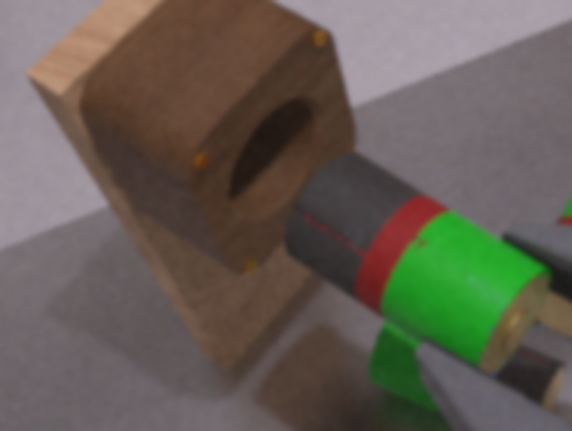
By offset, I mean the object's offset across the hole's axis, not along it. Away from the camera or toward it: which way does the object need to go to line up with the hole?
toward
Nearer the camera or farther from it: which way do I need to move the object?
Nearer the camera.
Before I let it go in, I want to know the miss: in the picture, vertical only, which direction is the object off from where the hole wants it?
Down
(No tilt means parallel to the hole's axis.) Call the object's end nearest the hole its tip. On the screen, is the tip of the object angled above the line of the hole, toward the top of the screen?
Yes
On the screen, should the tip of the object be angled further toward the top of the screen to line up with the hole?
No
